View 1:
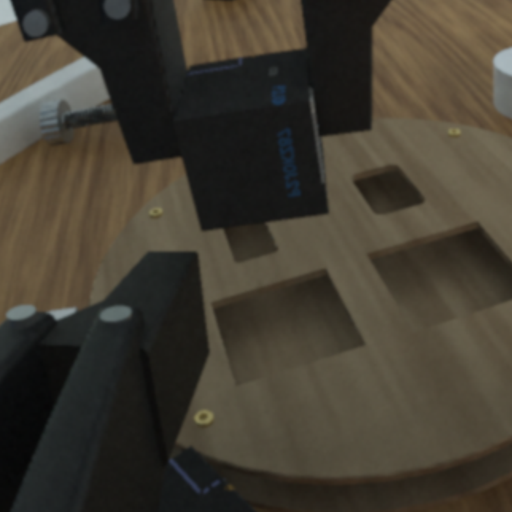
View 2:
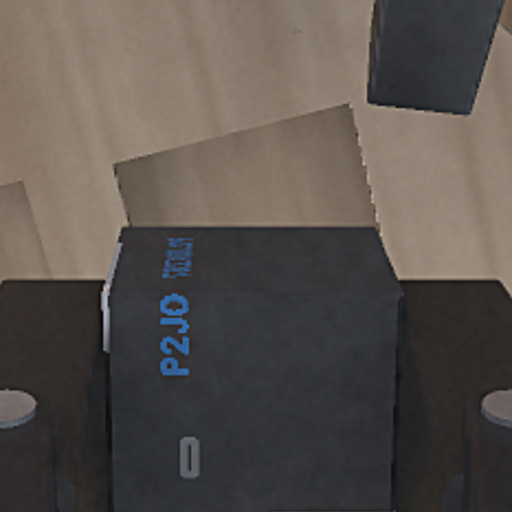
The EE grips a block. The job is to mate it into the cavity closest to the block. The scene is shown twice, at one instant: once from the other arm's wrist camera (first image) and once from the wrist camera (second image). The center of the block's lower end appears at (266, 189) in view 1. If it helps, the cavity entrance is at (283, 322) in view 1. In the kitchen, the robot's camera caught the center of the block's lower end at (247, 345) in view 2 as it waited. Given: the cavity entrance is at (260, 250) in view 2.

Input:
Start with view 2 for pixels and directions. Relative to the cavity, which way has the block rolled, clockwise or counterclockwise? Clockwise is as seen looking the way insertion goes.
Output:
Clockwise
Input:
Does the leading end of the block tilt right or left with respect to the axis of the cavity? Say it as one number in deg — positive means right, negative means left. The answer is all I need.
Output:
0
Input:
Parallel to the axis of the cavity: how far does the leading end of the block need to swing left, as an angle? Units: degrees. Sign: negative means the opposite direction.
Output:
0
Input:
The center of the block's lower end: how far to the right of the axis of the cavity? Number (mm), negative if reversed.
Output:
-2
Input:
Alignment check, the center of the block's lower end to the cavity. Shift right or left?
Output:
Right
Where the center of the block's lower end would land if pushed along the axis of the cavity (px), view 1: (292, 319)
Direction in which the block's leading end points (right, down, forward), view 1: [0.08, 0.77, 0.64]
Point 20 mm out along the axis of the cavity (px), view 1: (269, 255)
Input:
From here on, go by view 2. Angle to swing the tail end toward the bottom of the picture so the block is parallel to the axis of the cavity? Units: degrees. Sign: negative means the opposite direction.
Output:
0
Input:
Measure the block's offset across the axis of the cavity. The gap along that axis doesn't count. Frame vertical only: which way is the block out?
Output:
Toward the bottom
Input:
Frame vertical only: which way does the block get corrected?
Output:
Toward the top
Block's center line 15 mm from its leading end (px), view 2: (250, 395)
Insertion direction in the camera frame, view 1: [0.08, 0.77, 0.64]
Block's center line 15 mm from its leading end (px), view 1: (253, 125)
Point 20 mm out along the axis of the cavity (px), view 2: (264, 293)
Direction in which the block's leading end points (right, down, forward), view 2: [0.00, -0.30, 0.95]
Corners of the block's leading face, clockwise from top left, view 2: (128, 230), (368, 230), (361, 454), (132, 454)
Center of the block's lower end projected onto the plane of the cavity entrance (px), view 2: (243, 255)
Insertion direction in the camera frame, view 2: [0.00, -0.30, 0.95]
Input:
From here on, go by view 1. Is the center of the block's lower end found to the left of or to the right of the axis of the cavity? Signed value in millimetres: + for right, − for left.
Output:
2
